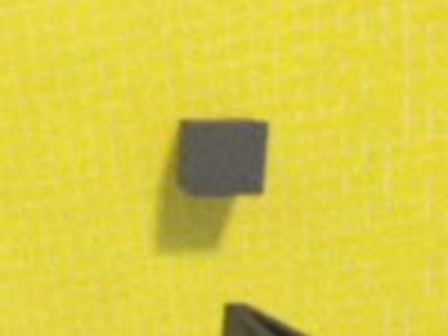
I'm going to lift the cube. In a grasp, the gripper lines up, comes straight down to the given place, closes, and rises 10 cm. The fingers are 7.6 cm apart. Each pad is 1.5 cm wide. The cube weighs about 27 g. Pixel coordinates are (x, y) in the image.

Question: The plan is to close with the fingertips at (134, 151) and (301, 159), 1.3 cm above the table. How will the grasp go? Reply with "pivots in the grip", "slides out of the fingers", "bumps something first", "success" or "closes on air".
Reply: success
